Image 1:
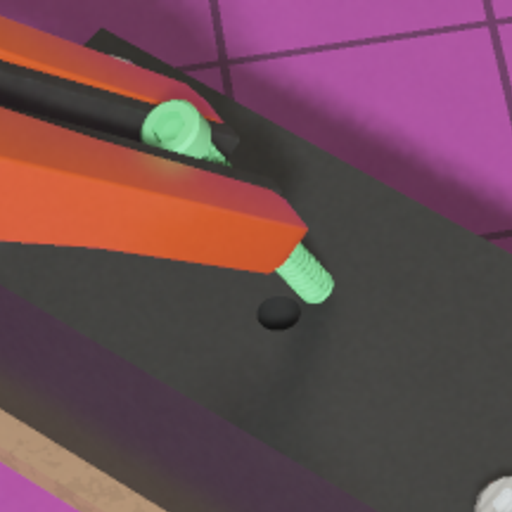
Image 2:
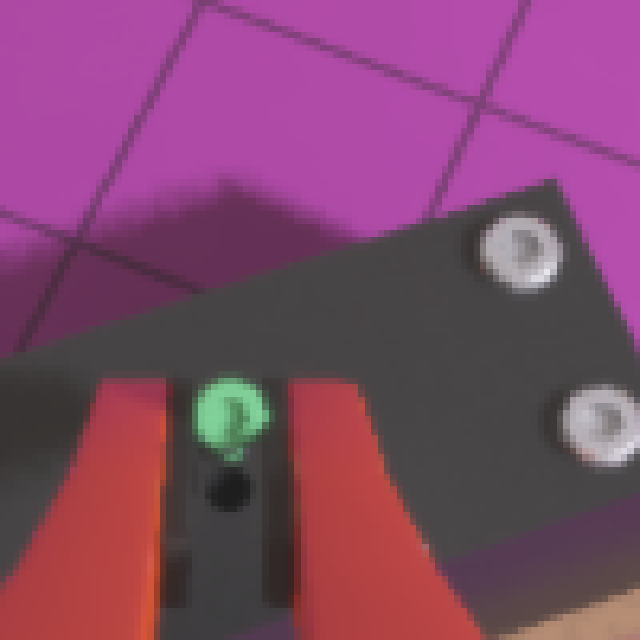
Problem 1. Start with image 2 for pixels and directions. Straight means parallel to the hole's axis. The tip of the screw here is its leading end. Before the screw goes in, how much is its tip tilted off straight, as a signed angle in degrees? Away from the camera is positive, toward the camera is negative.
+21°
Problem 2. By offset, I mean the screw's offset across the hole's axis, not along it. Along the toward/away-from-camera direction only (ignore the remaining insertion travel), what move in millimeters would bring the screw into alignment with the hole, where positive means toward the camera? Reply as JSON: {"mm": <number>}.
{"mm": 3.7}
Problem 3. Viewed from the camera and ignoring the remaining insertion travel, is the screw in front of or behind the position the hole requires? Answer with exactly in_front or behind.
behind
